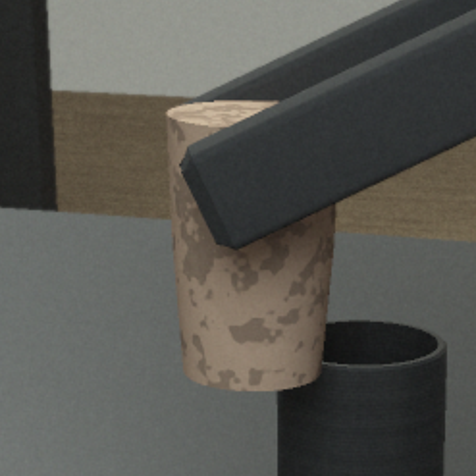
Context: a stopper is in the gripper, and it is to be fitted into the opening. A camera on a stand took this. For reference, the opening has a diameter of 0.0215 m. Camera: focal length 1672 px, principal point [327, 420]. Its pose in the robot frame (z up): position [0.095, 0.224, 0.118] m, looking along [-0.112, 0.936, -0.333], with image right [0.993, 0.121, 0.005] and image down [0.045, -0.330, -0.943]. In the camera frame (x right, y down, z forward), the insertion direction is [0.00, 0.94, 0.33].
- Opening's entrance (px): [362, 342]
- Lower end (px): [252, 369]
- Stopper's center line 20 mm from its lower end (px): [253, 222]
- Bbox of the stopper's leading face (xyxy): [183, 349, 320, 391]
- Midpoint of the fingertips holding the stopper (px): [191, 179]
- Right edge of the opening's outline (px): [438, 342]
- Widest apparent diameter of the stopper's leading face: 137 px
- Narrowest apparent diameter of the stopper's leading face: 41 px
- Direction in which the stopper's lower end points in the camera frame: [-0.02, 0.94, 0.33]
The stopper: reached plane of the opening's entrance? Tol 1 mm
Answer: Yes
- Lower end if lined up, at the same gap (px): [362, 340]
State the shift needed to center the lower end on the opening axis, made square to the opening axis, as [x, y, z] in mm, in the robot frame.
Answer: [13.1, 15.7, 0.0]
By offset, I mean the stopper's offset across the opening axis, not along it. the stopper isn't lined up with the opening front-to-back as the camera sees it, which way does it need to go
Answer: back, away from the camera
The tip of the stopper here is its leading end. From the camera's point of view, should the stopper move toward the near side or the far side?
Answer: Toward the far side.
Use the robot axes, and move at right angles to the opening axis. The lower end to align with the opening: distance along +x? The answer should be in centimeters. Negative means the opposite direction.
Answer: 1.31
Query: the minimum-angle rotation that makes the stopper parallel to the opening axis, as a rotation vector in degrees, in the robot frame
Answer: [0, -1, 0]
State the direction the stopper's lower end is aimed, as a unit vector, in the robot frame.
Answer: [-0.02, 0.00, -1.00]
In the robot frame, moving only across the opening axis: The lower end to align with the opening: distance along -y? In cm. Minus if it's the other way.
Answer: -1.57
